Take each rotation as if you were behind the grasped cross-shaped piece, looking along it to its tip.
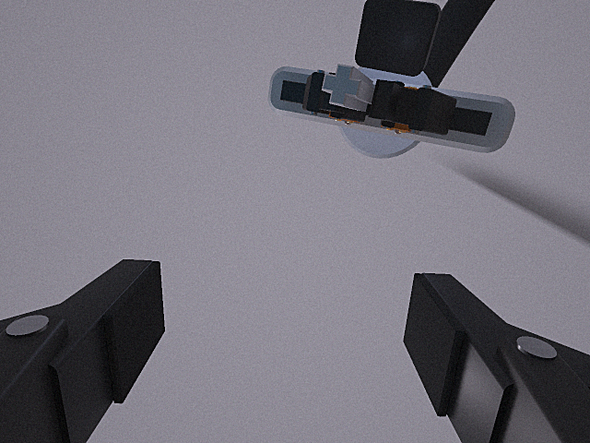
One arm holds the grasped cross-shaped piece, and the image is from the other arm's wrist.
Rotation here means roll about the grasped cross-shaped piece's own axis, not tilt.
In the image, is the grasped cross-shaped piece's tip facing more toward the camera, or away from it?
toward

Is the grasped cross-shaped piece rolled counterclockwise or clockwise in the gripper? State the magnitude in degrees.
counterclockwise, 2 degrees
